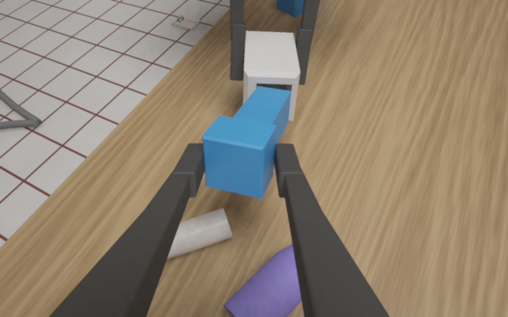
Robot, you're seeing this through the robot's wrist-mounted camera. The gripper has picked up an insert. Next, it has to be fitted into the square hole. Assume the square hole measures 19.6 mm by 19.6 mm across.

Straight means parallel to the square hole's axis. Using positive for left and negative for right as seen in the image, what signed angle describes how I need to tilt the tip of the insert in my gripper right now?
16°
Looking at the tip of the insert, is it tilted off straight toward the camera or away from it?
Away
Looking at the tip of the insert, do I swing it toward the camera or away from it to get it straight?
Toward
